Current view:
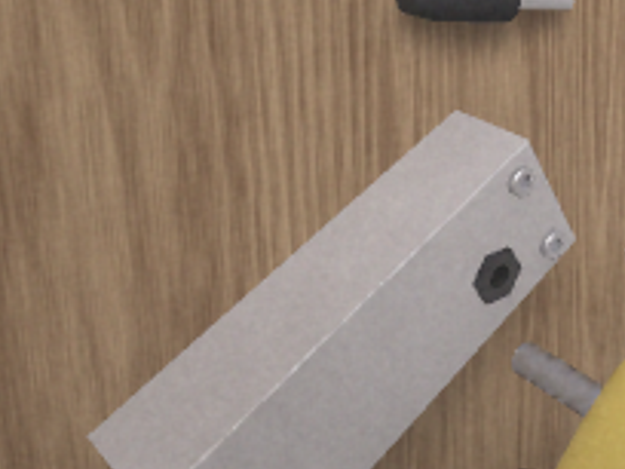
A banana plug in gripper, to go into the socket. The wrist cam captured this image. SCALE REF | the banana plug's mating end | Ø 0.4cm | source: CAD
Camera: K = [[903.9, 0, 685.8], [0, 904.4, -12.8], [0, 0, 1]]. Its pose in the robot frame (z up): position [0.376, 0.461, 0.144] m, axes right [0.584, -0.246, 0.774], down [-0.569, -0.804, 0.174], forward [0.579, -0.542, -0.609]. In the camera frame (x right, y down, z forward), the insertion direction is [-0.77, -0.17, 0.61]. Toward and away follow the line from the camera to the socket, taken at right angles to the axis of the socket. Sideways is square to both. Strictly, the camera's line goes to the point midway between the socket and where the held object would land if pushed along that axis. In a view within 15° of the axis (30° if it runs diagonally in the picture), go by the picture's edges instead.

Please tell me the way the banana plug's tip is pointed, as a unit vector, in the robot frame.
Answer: [0.00, 0.00, -1.00]
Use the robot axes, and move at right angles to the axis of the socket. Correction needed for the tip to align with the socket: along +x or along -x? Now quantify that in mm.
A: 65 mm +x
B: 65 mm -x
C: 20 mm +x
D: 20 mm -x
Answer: C
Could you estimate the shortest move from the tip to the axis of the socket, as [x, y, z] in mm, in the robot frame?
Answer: [19.8, -34.3, 0.0]
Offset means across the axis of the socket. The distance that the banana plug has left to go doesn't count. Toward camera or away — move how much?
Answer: 39 mm away from the camera.
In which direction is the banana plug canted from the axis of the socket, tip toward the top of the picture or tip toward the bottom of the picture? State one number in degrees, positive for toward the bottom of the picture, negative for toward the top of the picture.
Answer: 0
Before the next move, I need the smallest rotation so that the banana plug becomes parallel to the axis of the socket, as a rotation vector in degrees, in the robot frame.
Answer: [0, 0, 0]
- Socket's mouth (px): (499, 277)
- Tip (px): (520, 355)
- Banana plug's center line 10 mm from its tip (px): (577, 391)
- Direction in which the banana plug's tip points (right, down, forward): [-0.77, -0.17, 0.61]
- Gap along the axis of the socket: 44 mm
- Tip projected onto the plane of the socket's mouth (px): (329, 233)
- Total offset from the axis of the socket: 40 mm
